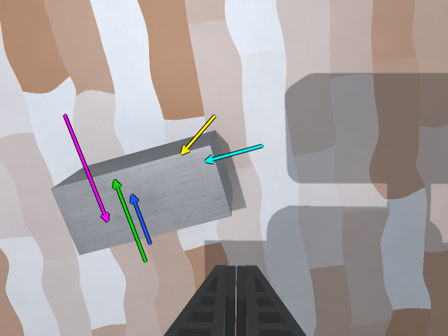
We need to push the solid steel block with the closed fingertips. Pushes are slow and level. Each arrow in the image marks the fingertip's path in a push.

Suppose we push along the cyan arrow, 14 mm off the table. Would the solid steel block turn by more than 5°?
No.
